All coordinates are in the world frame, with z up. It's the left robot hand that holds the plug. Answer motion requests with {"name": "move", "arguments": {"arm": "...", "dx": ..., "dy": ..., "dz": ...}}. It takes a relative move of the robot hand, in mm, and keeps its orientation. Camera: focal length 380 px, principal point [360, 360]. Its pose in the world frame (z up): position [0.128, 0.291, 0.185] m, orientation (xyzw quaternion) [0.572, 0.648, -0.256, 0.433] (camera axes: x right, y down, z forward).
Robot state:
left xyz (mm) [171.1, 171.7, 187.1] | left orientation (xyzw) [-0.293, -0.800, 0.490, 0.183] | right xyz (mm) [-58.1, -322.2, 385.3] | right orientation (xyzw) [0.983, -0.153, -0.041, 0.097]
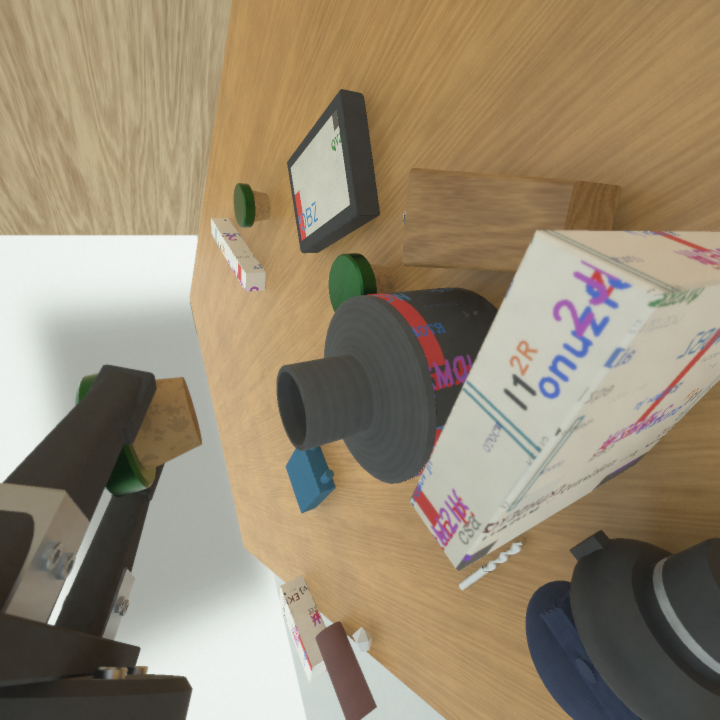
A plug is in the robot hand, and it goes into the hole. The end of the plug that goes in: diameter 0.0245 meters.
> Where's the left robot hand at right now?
[171.1, 171.7, 187.1]

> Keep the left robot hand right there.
{"name": "move", "arguments": {"arm": "left", "dx": 0.0, "dy": 0.0, "dz": 0.0}}
